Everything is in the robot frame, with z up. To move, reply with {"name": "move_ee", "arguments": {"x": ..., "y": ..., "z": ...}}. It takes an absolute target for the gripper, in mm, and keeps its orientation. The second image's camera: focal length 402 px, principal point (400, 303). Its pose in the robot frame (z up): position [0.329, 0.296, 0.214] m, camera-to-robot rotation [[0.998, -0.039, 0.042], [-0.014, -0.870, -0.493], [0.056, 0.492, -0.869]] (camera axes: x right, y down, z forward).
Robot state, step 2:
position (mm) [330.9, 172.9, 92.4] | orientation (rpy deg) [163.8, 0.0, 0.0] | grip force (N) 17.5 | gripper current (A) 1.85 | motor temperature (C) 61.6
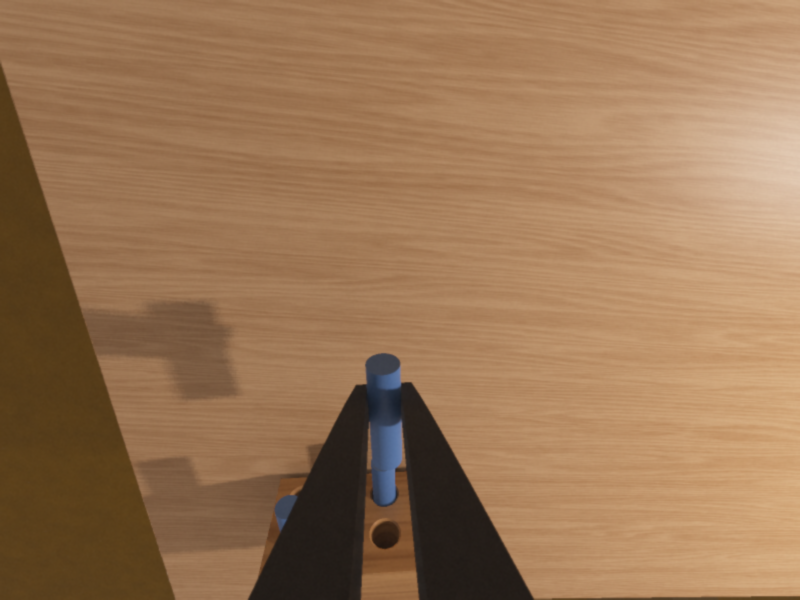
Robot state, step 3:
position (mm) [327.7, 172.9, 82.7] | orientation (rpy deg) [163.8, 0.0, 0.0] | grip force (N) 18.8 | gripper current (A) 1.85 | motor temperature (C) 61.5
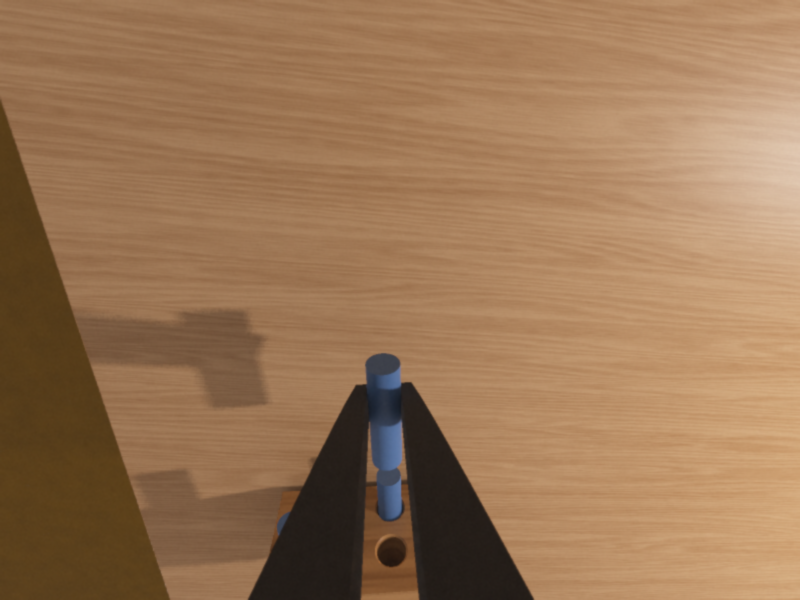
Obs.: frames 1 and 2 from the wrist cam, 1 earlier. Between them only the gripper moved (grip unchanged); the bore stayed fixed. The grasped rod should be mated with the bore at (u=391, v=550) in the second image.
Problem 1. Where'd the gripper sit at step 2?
[330.9, 172.9, 92.4]
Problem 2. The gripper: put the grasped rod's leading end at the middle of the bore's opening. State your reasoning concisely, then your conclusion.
Now at [327.7, 172.9, 82.7]
Move by [0.2, -74.8, 1.0]
x: 327.7 + 0.2 = 327.9
y: 172.9 - 74.8 = 98.1
z: 82.7 + 1.0 = 83.7
Final answer: {"name": "move_ee", "arguments": {"x": 327.9, "y": 98.1, "z": 83.7}}
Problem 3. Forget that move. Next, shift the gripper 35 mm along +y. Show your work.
Now at [327.7, 172.9, 82.7]
Move by [0.0, 35.0, 0.0]
x: 327.7 + 0.0 = 327.7
y: 172.9 + 35.0 = 207.9
z: 82.7 + 0.0 = 82.7
Final answer: {"name": "move_ee", "arguments": {"x": 327.7, "y": 207.9, "z": 82.7}}
